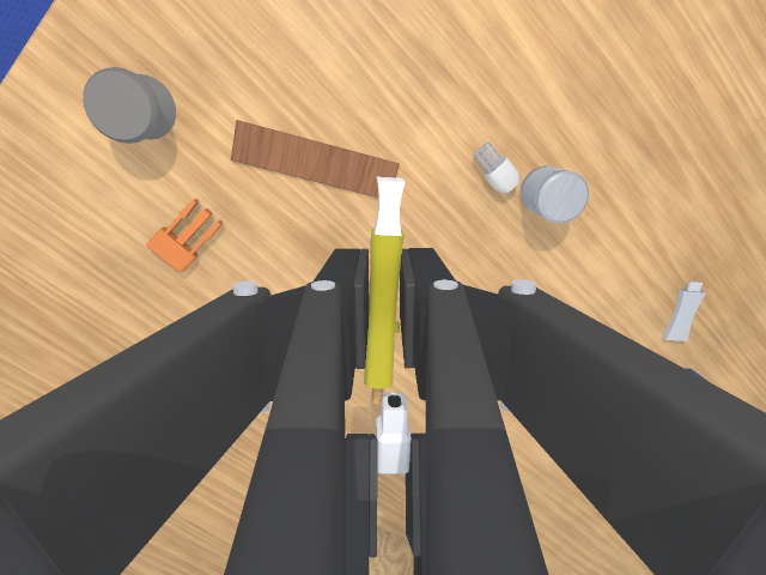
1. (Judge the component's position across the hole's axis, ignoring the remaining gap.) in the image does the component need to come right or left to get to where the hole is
right
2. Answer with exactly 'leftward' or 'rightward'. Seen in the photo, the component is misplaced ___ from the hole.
leftward
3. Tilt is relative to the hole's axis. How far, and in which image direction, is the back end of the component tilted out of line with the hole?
2° to the right
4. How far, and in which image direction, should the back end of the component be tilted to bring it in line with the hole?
2° to the left
